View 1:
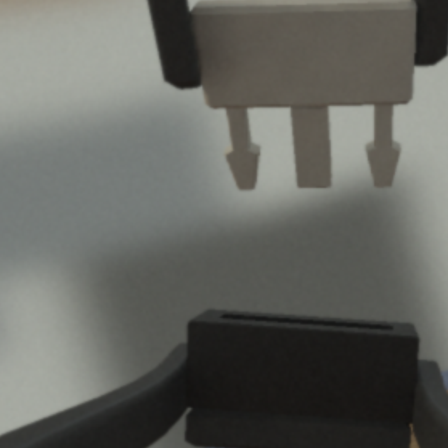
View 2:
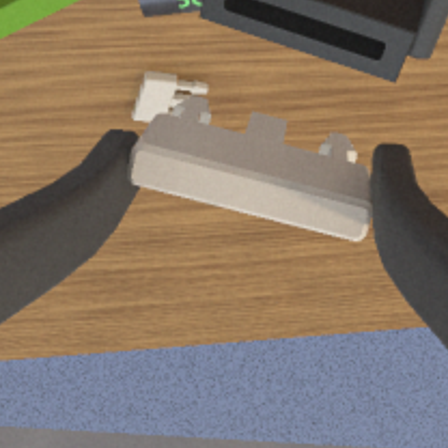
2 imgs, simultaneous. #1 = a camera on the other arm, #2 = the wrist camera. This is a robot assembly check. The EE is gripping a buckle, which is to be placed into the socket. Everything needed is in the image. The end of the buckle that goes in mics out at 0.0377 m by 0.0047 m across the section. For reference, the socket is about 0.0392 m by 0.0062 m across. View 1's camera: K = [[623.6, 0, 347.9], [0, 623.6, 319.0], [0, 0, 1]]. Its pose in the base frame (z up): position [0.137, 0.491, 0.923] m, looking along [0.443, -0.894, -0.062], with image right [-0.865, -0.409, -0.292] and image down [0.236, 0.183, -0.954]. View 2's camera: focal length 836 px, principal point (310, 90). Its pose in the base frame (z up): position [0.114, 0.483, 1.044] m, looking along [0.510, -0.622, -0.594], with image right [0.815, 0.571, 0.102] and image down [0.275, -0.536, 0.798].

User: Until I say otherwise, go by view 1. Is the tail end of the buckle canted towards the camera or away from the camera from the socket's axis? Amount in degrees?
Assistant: towards, 29°
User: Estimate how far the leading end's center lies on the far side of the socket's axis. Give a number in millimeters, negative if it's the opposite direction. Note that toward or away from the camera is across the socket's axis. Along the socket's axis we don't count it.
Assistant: 2
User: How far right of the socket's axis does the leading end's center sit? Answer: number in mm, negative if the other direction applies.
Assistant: 0
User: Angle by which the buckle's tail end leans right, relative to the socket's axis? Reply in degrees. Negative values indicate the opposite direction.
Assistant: -6
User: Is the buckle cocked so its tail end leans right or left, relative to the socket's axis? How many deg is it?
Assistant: left, 6°
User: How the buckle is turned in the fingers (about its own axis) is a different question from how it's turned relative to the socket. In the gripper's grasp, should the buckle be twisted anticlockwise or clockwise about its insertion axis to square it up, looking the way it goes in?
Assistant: Anticlockwise
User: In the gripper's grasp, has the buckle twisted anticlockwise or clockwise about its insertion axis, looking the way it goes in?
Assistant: Clockwise
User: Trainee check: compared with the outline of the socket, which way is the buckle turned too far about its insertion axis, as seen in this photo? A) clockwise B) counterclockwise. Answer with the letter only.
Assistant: B
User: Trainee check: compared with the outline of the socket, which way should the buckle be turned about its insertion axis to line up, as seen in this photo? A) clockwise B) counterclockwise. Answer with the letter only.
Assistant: A
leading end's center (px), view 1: (314, 183)
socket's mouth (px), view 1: (307, 321)
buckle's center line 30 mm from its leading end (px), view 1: (305, 41)
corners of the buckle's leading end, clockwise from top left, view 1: (240, 180), (390, 177), (391, 187), (237, 190)
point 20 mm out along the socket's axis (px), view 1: (312, 233)
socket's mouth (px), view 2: (304, 26)
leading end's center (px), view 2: (267, 125)
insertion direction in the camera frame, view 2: [0.23, -0.67, 0.70]
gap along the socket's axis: 31 mm
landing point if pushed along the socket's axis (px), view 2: (302, 33)
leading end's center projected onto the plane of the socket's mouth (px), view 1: (307, 320)
